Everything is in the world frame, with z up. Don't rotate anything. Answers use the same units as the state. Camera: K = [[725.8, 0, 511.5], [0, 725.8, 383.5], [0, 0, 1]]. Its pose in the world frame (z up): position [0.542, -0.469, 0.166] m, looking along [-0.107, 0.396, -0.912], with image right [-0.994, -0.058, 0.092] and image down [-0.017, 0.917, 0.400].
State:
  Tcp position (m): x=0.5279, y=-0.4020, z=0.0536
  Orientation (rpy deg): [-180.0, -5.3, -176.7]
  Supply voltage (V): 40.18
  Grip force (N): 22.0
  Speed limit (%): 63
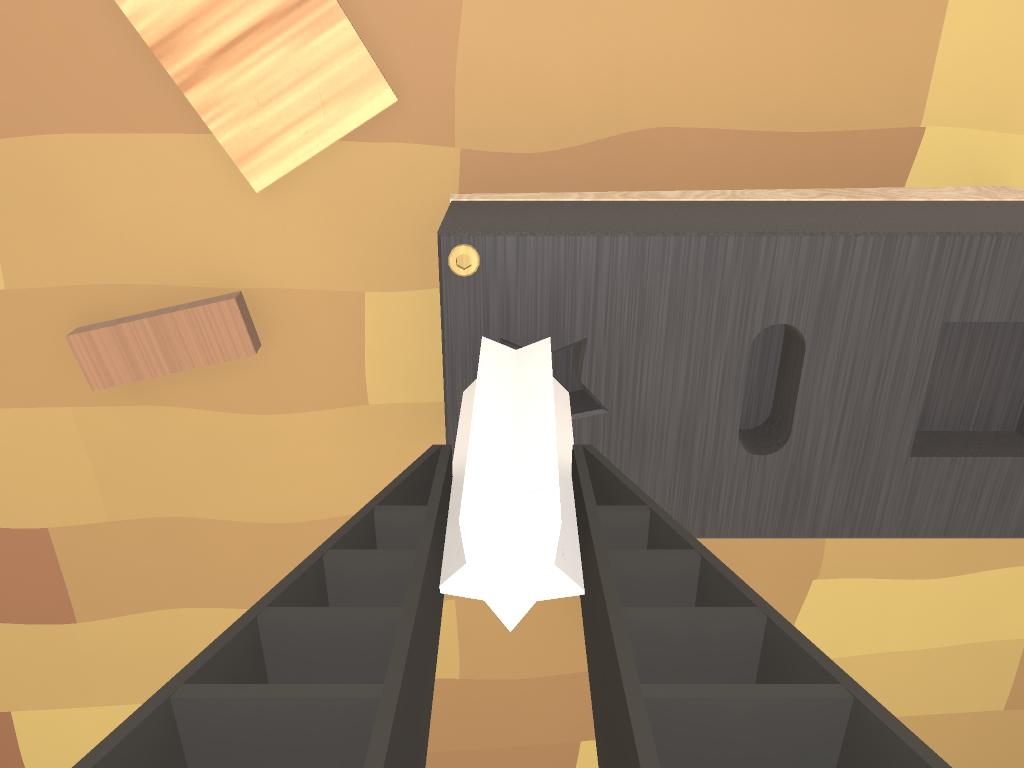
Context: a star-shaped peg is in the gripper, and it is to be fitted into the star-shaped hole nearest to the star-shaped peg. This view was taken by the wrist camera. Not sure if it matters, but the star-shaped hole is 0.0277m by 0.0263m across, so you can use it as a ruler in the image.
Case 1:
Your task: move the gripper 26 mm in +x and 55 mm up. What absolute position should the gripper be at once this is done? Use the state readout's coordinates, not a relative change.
x=0.5539, y=-0.4020, z=0.1086

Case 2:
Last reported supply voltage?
40.18 V
